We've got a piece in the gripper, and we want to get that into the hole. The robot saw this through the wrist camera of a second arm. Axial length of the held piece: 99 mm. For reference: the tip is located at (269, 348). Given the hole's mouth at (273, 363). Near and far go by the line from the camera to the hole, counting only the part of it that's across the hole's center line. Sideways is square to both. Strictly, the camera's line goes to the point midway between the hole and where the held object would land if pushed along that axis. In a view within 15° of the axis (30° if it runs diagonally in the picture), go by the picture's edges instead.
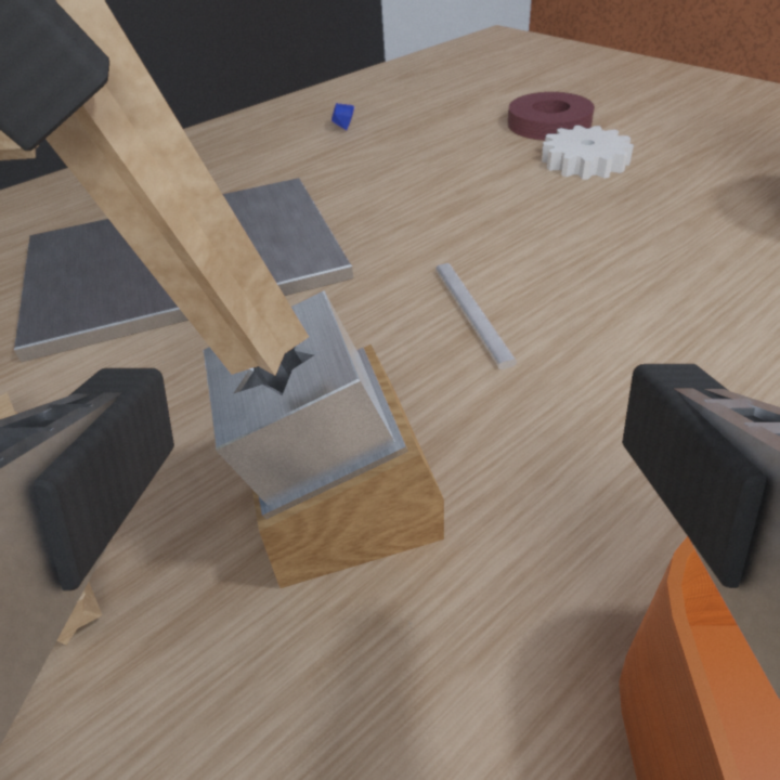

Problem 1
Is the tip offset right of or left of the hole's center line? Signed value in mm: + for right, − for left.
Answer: 1

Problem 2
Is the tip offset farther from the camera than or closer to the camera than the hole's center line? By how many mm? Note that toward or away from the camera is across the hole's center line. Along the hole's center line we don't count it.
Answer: closer, 9 mm

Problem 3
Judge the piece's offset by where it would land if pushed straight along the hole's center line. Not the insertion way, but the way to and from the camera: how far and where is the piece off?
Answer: 9 mm too close to the camera

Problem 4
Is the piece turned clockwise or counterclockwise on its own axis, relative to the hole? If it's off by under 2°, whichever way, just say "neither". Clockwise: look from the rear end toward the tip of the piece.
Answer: neither

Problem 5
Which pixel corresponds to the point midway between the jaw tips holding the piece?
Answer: (77, 76)

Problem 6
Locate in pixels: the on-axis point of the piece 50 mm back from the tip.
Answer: (130, 147)

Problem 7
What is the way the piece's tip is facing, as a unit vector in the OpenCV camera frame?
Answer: [0.33, 0.63, 0.71]

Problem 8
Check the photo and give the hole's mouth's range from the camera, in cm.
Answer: 15.6 cm

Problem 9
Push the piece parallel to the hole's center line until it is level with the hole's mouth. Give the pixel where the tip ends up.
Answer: (291, 380)
